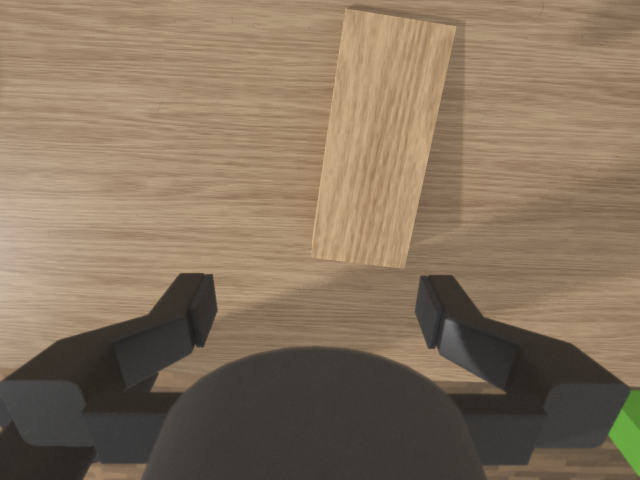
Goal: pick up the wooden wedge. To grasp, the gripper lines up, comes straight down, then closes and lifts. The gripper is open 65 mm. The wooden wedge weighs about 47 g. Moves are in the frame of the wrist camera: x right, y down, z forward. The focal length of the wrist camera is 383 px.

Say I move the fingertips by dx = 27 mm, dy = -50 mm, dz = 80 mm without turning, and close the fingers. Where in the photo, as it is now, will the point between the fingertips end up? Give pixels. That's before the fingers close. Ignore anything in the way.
(368, 177)

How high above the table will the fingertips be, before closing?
7 mm

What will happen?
It's held firmly, and lifts cleanly.

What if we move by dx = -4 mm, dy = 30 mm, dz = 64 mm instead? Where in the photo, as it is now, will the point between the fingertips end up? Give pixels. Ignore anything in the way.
(310, 335)

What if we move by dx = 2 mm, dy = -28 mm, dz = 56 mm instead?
(321, 217)

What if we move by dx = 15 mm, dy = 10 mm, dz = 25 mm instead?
(354, 310)
